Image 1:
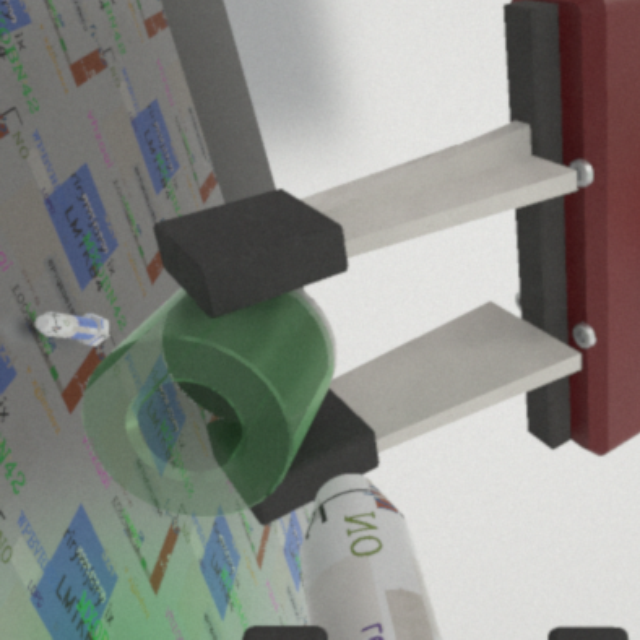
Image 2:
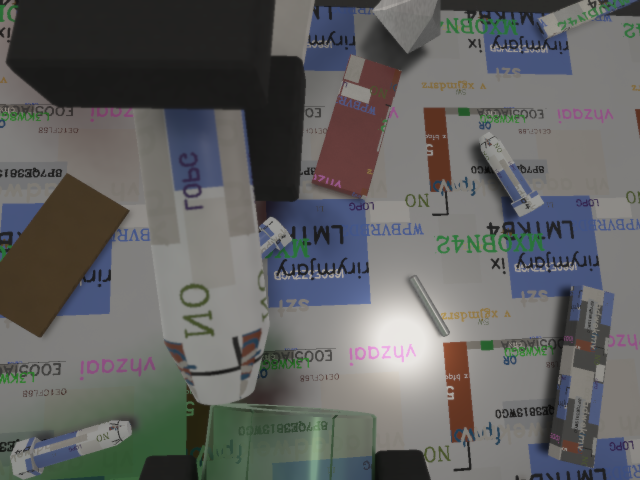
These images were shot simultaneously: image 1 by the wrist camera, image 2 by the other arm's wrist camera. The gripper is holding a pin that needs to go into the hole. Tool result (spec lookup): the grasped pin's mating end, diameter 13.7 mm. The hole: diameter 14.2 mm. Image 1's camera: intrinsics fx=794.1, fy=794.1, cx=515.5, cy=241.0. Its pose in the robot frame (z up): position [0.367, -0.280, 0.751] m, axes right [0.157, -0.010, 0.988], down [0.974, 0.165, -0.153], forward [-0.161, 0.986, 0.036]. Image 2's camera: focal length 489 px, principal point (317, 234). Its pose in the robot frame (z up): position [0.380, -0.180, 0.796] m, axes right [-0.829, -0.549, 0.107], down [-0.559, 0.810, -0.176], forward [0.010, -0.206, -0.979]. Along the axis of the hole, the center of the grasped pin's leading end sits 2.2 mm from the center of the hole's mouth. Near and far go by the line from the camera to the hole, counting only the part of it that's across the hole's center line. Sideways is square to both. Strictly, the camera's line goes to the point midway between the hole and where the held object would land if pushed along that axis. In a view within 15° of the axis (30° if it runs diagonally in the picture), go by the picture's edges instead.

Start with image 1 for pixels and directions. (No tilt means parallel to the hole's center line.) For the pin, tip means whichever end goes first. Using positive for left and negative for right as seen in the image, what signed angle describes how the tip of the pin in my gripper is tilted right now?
24°
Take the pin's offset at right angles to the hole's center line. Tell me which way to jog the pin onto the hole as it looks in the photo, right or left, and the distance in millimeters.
Left, 22.4 millimeters
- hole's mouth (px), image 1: (186, 431)
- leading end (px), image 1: (345, 496)
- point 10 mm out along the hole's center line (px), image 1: (151, 479)
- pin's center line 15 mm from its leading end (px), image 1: (365, 590)
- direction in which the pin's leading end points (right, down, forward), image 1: [-0.33, -0.47, 0.81]
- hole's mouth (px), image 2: (293, 408)
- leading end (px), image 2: (225, 392)
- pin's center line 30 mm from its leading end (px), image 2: (196, 166)
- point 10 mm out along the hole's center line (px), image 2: (298, 349)
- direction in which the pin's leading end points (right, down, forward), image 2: [0.11, 0.99, 0.07]
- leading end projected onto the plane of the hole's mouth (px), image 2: (223, 410)
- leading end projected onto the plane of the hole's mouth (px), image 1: (349, 485)
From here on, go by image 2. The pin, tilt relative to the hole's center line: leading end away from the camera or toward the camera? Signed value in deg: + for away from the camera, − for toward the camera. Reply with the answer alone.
21
